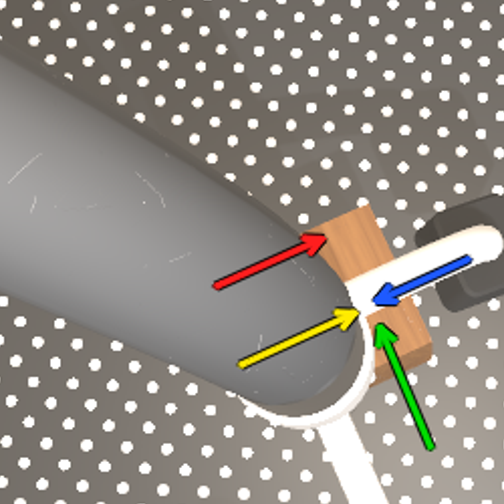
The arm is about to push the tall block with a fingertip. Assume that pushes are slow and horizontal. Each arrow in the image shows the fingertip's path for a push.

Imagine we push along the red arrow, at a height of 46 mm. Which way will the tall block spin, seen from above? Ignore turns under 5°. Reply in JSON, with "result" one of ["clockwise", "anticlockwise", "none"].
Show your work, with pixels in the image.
The push goes from (216, 286) to (321, 238).
In the image, it goes mostly right.
The center of mass is at (367, 300).
The push's line passes above the center of mass.
Pushing right, above the center of mass, turns it clockwise.
Answer: {"result": "clockwise"}
